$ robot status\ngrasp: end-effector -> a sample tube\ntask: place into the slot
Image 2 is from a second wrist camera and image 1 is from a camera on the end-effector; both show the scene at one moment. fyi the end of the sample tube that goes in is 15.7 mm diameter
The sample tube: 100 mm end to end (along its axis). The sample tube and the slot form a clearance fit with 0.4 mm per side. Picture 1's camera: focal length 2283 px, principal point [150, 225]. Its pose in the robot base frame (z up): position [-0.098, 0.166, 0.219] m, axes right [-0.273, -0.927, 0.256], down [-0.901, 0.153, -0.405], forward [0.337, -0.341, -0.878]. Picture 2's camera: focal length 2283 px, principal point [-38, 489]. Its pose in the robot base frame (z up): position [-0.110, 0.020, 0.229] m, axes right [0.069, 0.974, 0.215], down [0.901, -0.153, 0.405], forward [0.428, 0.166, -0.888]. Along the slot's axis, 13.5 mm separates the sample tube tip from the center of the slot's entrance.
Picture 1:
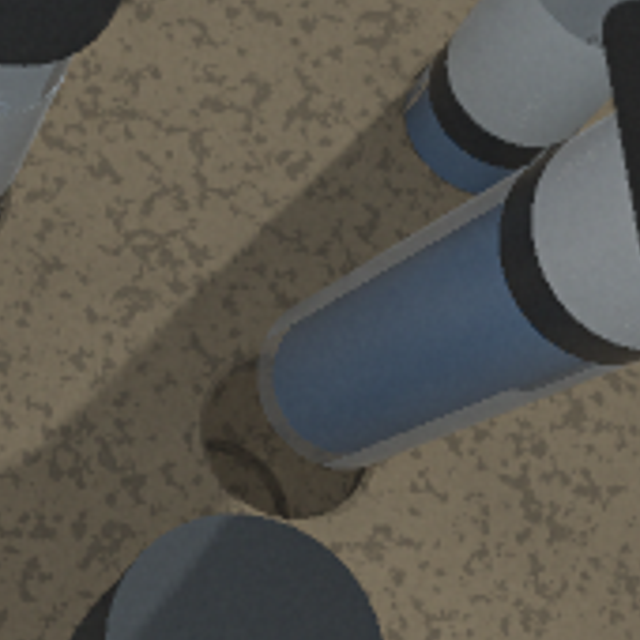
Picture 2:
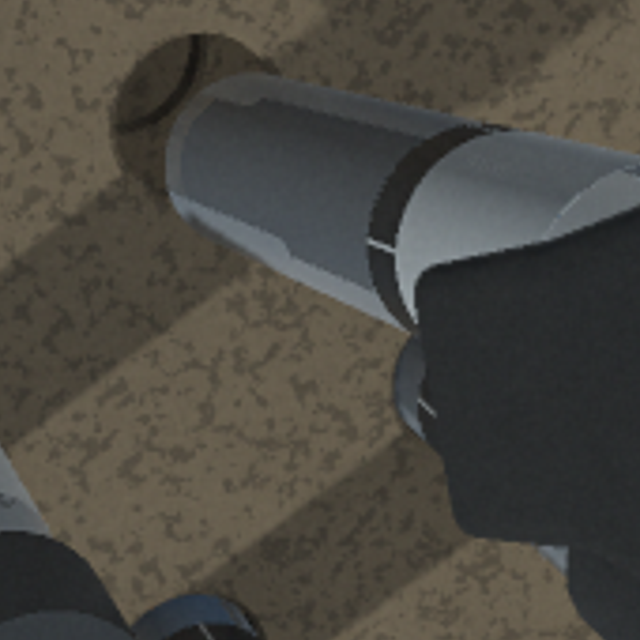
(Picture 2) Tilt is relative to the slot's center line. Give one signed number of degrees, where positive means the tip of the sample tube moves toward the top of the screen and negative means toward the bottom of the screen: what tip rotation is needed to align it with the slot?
10

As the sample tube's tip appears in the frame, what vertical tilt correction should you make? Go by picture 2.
Tip tilted up

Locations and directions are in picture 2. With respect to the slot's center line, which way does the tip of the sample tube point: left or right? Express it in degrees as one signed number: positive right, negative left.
0

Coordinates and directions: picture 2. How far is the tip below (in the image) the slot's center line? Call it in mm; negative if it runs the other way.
+0.1
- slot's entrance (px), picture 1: [289, 433]
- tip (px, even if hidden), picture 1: [336, 383]
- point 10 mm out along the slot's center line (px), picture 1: [323, 397]
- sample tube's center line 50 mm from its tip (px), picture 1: [605, 251]
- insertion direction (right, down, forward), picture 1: [-0.26, 0.41, 0.88]
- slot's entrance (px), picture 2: [199, 119]
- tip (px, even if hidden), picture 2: [245, 160]
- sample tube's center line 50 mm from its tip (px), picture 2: [476, 238]
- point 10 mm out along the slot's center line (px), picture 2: [232, 148]
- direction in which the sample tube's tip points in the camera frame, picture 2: [-0.20, -0.25, 0.95]
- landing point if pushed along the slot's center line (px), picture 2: [199, 120]
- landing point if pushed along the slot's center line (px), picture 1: [289, 432]
